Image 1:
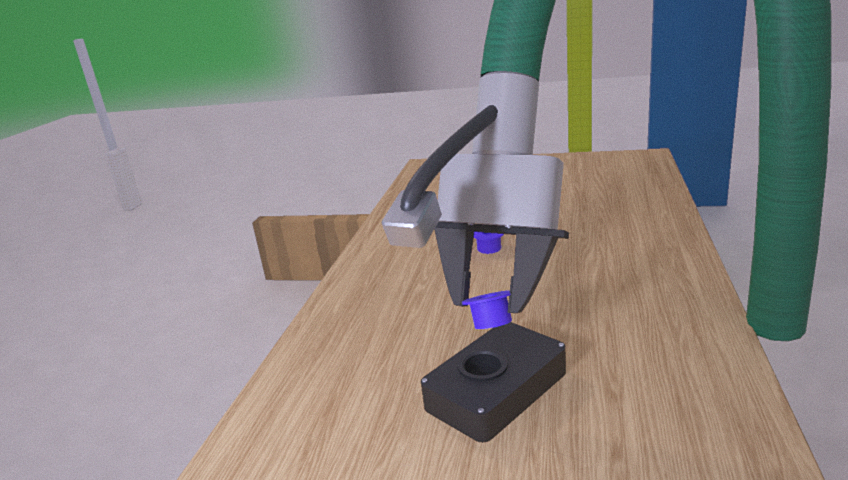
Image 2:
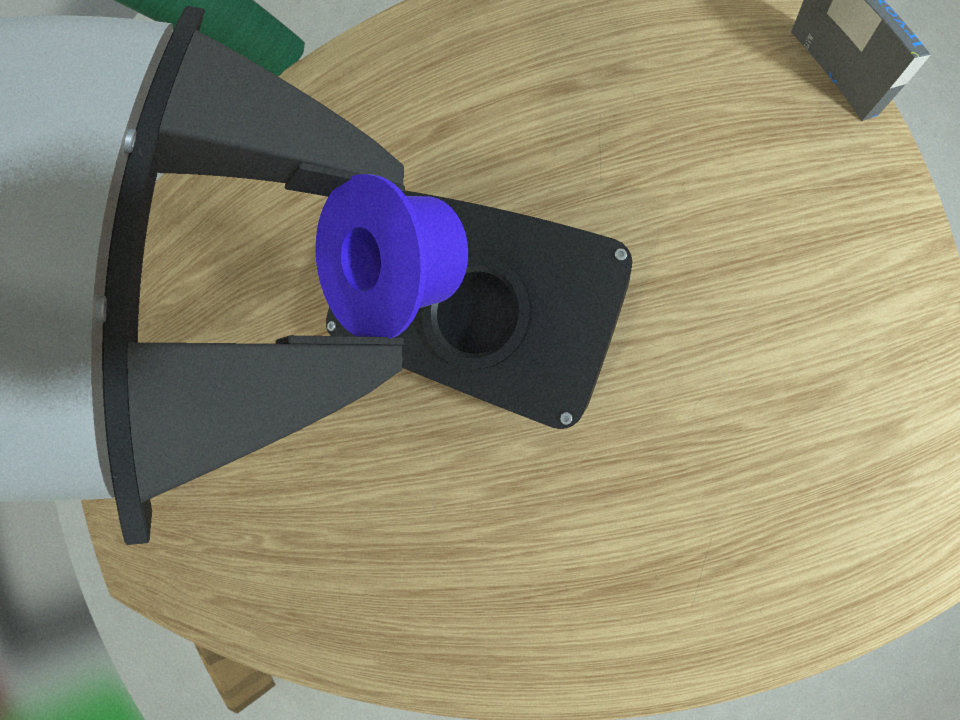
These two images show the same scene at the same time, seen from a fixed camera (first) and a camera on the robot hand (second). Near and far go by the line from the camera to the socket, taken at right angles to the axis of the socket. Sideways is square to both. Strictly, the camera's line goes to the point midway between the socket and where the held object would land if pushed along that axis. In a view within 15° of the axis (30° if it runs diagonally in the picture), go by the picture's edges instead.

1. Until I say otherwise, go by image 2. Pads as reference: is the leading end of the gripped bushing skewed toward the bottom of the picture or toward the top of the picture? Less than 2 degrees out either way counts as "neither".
up
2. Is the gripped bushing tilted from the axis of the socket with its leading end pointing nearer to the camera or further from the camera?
nearer
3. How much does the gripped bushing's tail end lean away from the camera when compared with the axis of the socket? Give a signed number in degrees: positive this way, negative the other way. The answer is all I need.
+10
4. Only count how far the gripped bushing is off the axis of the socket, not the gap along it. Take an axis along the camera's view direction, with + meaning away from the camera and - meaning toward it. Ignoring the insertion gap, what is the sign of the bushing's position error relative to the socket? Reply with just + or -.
+
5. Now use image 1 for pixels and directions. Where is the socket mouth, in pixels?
(482, 362)
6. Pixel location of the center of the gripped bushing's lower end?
(493, 324)
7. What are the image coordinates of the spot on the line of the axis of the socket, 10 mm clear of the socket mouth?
(481, 353)
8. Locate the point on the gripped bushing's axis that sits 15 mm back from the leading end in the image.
(489, 307)
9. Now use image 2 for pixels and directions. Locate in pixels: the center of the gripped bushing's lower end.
(425, 250)
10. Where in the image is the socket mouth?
(473, 311)
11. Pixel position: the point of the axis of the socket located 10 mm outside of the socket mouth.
(464, 308)
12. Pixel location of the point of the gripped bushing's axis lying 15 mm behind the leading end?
(388, 255)
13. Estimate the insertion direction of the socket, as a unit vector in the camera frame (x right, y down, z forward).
[0.31, 0.01, 0.95]
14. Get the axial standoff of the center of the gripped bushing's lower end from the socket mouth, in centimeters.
4.40
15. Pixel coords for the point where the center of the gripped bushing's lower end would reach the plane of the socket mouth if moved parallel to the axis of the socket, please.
(473, 277)
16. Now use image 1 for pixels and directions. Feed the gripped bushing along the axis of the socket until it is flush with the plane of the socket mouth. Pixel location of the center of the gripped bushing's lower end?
(496, 365)
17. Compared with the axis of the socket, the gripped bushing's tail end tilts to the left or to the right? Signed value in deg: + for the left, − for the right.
+8
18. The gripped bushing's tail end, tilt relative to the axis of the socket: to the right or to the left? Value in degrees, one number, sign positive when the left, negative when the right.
+8
